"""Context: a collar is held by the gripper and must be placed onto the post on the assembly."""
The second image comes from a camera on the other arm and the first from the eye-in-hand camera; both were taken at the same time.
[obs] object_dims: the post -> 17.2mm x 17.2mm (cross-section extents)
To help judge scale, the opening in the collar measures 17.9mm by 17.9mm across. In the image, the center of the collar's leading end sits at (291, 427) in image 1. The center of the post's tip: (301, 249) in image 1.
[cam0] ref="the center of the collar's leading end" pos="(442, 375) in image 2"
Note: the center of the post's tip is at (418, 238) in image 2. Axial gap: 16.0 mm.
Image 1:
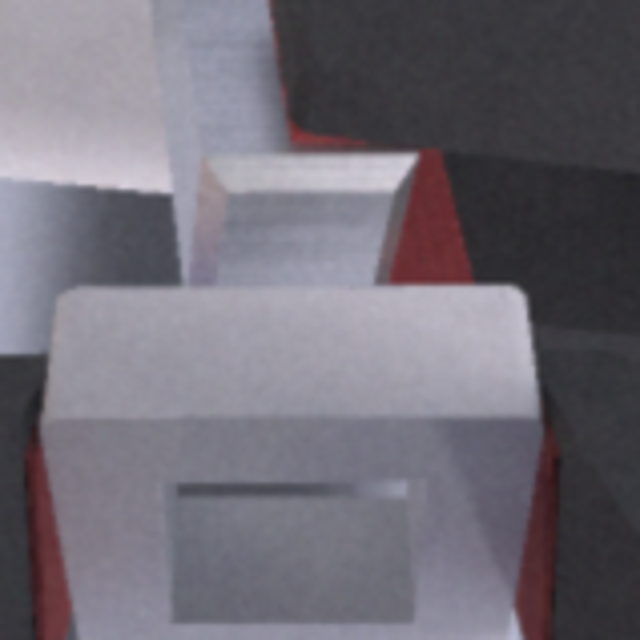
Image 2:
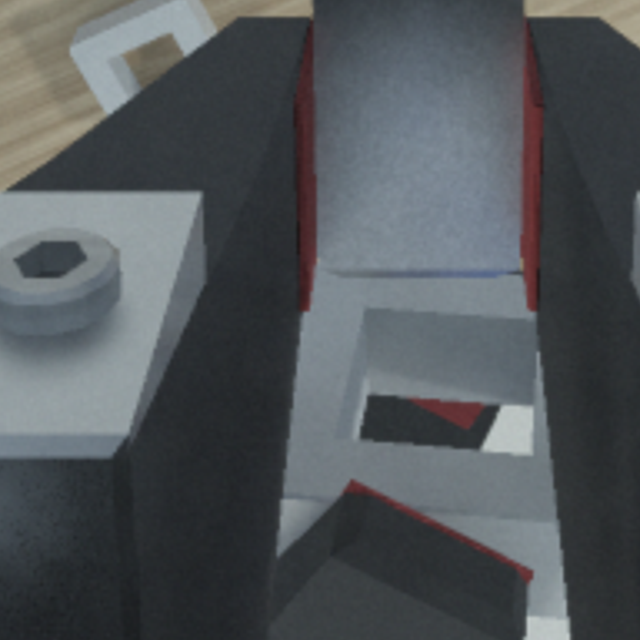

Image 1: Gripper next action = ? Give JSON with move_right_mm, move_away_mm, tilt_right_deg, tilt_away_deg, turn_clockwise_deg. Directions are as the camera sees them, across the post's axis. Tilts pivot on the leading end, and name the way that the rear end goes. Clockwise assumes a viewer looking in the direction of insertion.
{"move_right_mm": 3.2, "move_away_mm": -1.5, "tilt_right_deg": 7, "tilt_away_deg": 1, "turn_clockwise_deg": 7}

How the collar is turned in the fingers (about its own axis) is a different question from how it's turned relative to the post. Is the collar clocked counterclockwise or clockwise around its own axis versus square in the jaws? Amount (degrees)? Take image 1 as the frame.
0°
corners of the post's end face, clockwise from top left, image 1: (228, 192), (394, 190), (369, 302), (213, 305)
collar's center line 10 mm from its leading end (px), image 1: (292, 542)
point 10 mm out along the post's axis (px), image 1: (319, 345)
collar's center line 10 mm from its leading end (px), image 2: (442, 456)
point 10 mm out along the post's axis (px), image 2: (418, 336)
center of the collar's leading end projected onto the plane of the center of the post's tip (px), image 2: (442, 223)
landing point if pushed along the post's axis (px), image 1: (265, 269)

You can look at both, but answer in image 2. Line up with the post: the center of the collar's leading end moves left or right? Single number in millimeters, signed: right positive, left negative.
-2.2

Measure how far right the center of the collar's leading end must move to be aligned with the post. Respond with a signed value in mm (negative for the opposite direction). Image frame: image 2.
-2.2

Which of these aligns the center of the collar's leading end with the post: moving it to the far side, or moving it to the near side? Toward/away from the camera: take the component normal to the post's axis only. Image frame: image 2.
near side

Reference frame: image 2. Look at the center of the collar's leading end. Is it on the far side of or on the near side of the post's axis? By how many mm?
2.7 mm to the far side
